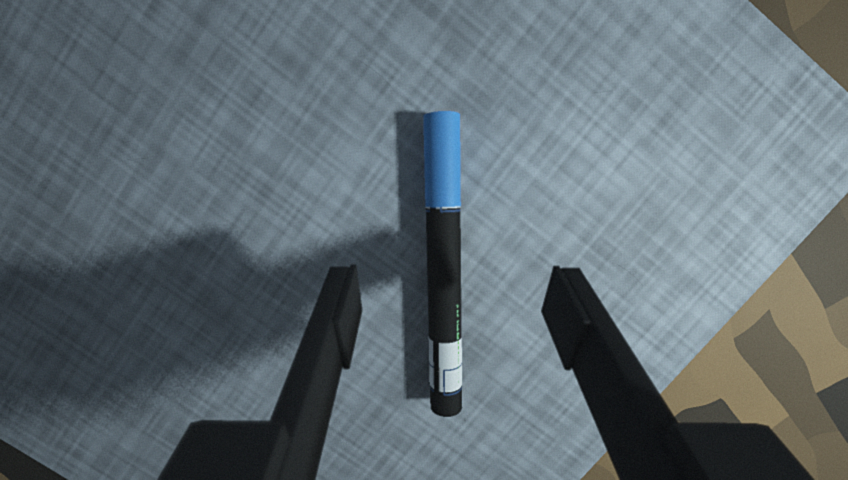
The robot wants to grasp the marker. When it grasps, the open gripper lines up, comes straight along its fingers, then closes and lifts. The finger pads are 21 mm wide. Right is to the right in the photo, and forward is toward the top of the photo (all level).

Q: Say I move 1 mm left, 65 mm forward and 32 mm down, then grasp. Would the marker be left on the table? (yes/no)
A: yes
